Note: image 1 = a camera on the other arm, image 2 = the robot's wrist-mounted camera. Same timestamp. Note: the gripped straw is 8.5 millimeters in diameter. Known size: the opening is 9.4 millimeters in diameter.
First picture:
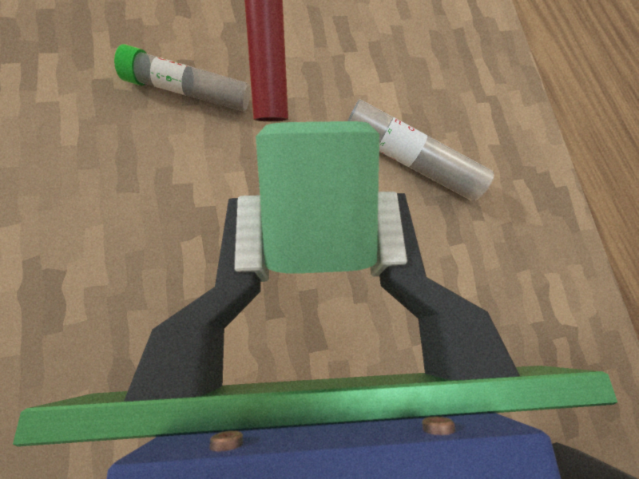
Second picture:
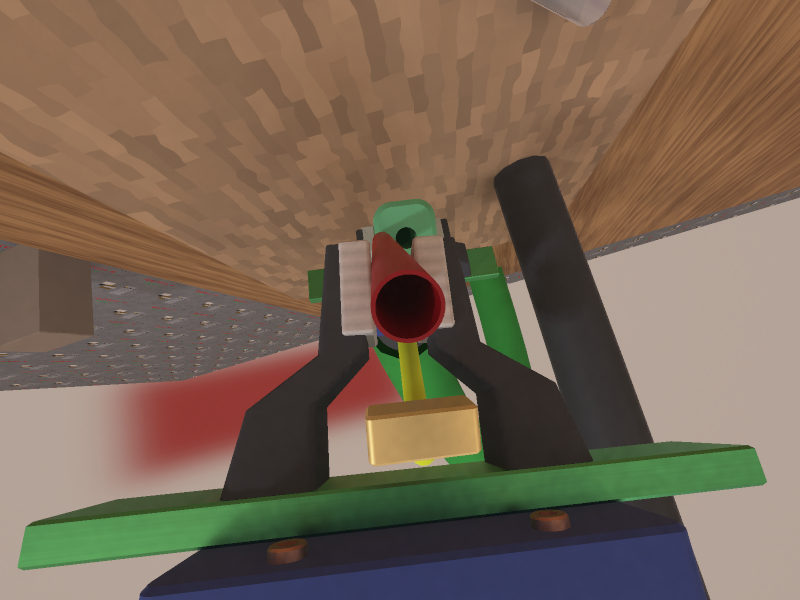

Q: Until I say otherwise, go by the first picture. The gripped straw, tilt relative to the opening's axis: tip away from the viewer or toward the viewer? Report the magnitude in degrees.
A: 0°
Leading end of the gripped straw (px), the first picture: (271,119)
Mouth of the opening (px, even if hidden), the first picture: (314,129)
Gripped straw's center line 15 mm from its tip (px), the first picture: (266,51)
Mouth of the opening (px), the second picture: (406,238)
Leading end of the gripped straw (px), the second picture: (382,241)
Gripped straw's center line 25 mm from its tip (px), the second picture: (383,245)
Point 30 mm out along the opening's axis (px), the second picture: (413,242)
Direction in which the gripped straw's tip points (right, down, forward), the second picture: [-0.08, -0.20, 0.98]
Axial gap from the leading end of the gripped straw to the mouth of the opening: 3 mm
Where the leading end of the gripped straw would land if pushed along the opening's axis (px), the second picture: (382,241)
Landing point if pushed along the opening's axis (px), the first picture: (271,130)
